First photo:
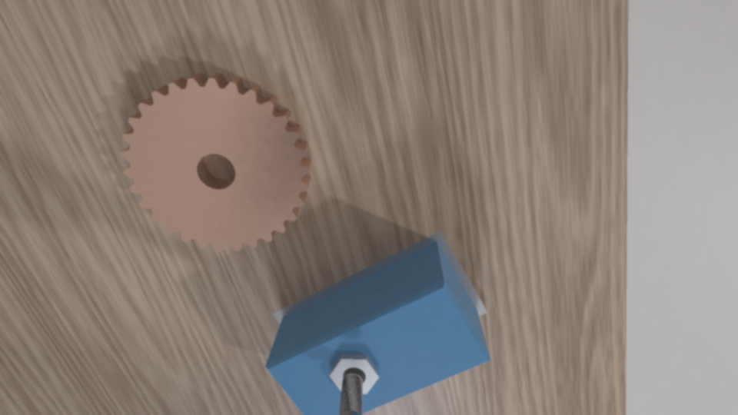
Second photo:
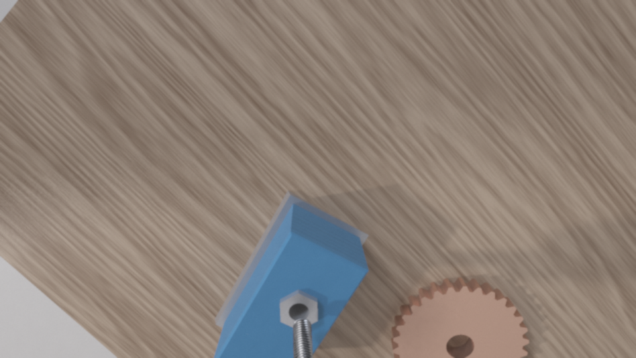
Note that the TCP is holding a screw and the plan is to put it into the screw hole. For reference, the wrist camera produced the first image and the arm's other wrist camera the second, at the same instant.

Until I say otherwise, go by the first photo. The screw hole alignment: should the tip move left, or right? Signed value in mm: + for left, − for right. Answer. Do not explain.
0
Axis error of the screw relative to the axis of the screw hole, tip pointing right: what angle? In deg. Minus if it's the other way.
-2
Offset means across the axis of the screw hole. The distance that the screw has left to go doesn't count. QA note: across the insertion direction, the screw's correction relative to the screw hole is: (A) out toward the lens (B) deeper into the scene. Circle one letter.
B
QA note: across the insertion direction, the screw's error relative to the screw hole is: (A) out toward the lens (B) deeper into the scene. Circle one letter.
A
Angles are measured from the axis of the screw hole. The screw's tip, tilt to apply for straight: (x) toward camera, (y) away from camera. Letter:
x
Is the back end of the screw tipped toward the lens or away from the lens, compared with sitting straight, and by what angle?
Toward the lens, 9°
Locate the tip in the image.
(352, 382)
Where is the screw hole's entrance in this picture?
(354, 376)
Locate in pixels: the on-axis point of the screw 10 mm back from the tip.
(351, 404)
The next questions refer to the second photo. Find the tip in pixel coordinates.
(302, 324)
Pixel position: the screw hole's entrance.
(298, 312)
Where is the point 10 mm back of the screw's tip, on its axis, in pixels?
(302, 349)
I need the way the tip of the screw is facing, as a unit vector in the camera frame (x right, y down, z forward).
[-0.06, -0.44, 0.90]
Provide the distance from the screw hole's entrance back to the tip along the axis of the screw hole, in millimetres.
4 mm
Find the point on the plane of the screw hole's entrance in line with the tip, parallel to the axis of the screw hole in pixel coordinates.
(302, 316)
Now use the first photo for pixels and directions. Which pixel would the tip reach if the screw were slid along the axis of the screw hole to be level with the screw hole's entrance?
(353, 371)
